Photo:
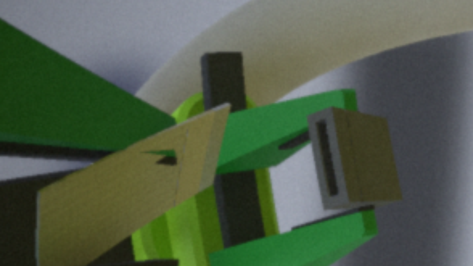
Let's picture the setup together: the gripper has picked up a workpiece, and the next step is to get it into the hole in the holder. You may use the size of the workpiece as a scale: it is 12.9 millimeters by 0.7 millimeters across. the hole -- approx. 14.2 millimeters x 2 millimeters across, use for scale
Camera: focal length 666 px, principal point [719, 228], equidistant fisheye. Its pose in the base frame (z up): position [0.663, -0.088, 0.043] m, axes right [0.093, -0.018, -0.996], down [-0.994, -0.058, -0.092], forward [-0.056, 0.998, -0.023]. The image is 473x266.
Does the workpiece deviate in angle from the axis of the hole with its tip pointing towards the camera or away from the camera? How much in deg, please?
7° away

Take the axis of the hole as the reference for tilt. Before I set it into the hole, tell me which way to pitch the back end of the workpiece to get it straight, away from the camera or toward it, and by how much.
Away from the camera by 7°

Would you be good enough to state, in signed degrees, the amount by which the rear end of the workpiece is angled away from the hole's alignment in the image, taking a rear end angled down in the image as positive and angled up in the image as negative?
+18°

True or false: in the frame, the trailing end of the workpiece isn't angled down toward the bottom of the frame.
False

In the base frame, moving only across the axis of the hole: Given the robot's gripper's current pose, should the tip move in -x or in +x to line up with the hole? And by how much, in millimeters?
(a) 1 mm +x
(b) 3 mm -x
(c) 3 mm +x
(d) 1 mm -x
d

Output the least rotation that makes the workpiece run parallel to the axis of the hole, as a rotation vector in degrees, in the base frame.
[-6, 0, 18]

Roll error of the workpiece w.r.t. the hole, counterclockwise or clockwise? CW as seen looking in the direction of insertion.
clockwise

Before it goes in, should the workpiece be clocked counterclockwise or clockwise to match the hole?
counterclockwise

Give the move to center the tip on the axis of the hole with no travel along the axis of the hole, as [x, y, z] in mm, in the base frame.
[-0.9, 0.0, 0.1]

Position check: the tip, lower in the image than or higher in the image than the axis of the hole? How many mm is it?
1 mm higher

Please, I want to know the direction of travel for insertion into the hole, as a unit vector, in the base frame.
[0.00, 1.00, 0.00]

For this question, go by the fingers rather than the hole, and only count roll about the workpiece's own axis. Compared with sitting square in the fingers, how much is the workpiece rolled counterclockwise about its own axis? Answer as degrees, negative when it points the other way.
-29
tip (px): [219, 144]
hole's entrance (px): [326, 158]
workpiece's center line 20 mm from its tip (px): [133, 189]
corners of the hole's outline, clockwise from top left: [316, 122], [324, 119], [338, 194], [329, 196]
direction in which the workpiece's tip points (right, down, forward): [-0.09, -0.37, 0.92]
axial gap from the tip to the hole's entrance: 31 mm
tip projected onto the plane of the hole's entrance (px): [327, 153]
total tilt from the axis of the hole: 19°
